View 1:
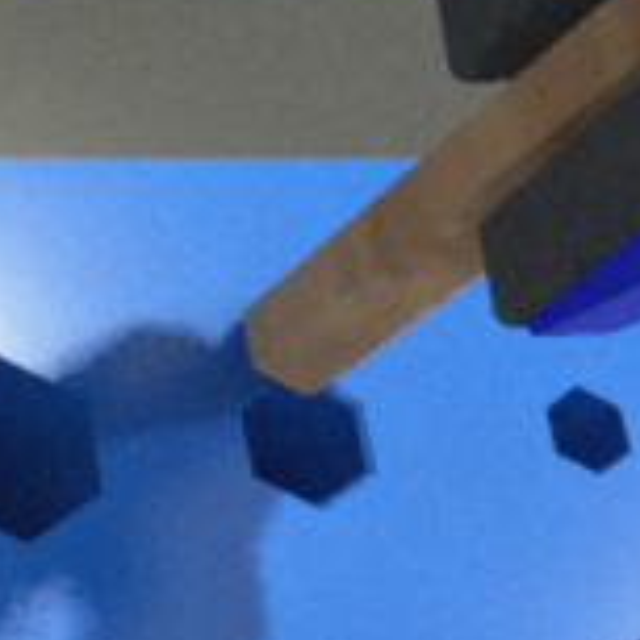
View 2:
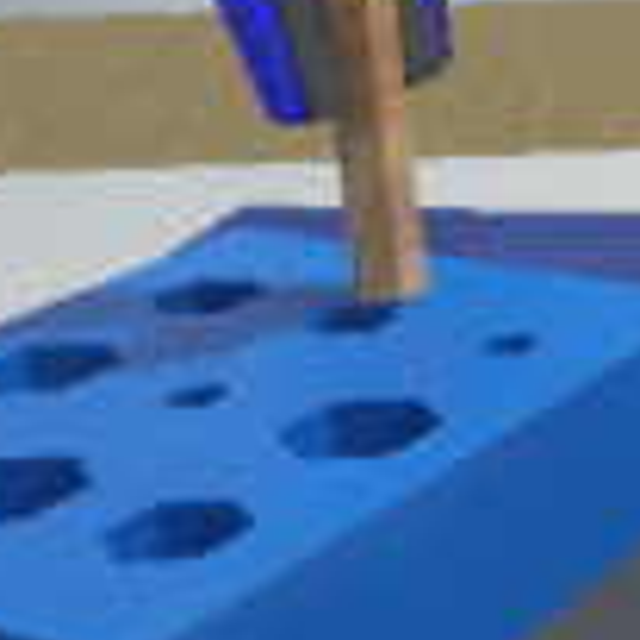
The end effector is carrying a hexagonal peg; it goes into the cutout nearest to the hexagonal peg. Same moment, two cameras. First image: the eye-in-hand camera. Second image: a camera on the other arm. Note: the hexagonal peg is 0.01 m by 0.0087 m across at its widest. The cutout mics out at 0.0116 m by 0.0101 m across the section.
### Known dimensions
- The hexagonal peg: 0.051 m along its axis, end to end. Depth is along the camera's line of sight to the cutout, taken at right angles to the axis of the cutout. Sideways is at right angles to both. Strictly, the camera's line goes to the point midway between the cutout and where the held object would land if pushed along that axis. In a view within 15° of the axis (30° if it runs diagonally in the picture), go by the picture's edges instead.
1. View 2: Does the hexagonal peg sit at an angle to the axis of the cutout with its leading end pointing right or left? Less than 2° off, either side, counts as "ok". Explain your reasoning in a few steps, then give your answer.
Leading end at [391, 290]
30 mm back along its center line: [364, 72]
If it were straight, that would be at [364, 72]
The difference has a component of 0.0 px left
At about 7.91 px/mm, that's 0.0 / 7.91 = 0.0 mm
Its tail end leans asin(0.0 / 30) = 0° that way
=> ok
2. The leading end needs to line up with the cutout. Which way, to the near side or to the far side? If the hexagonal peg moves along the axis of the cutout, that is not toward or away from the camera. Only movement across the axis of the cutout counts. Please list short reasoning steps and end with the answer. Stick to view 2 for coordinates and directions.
View 2: leading end at [391, 290], cutout at [352, 319]
View 1: leading end at [297, 339], cutout at [307, 438]
Let g be the gap along the axis, d the offset away from view 2's camera, and s the offset to the right in view 2
s ≈ 5.5 mm
In view 2 it looks 3.2 mm out along the axis: 0.95 g + 0.33 d = 3.2
In view 1 it looks -7.0 mm across the axis (down is positive): -0.97 d - 0.23 s = -7.0
Solving: g = 1.3 mm, d = 5.9 mm
=> near side
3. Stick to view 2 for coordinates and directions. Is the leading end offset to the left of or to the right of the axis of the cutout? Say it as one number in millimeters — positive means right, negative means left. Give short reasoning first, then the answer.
Leading end at [391, 290], cutout at [352, 319]
Gap along the axis ≈ 1.3 mm
Pushed straight in, it lands at [392, 300]
Its miss has a component of 42.5 px right
Scale that way ≈ 7.71 px/mm
Offset = 42.5 / 7.71 = 5.5 mm
=> +5.5
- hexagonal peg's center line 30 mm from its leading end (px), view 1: [580, 119]
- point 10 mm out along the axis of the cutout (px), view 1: [388, 383]
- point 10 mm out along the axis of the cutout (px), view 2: [342, 247]
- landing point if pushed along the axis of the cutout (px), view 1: [287, 347]
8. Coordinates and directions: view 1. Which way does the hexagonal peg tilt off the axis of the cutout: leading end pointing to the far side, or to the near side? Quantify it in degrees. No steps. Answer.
0°
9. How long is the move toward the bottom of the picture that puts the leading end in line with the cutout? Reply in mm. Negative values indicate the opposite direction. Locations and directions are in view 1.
+6.9
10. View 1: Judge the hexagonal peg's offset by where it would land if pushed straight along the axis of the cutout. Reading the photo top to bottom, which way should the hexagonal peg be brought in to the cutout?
Toward the bottom
